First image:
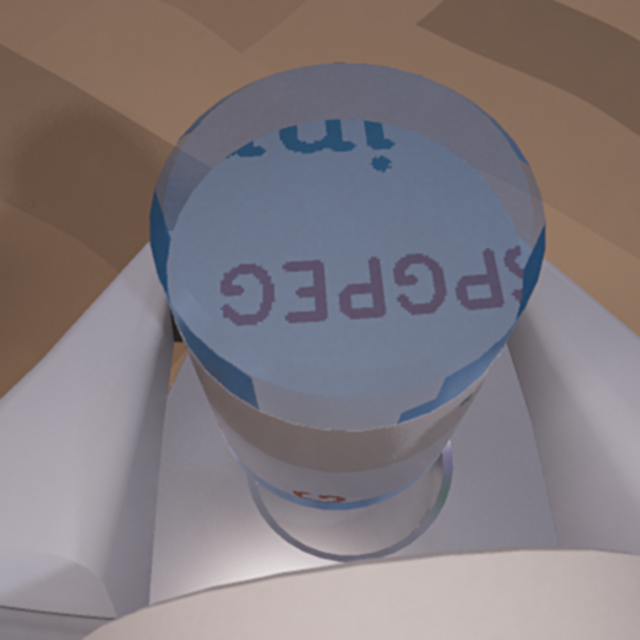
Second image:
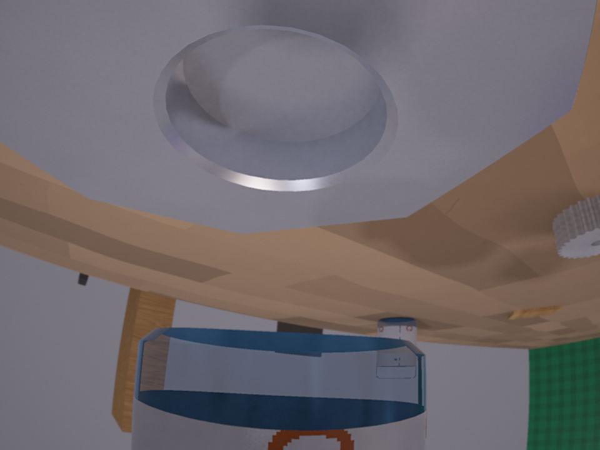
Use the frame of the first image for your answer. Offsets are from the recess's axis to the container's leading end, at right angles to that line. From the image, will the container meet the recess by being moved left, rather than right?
No

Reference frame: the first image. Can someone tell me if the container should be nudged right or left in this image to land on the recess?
It should be nudged right.

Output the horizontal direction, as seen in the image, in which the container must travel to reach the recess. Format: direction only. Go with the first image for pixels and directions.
right

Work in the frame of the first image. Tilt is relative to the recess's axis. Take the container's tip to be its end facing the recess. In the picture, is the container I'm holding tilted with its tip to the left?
No

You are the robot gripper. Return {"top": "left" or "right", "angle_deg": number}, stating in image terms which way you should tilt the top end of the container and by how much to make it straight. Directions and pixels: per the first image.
{"top": "right", "angle_deg": 2}

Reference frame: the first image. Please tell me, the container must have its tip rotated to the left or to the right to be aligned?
To the left.

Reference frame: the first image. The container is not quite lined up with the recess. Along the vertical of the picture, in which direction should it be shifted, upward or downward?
Downward
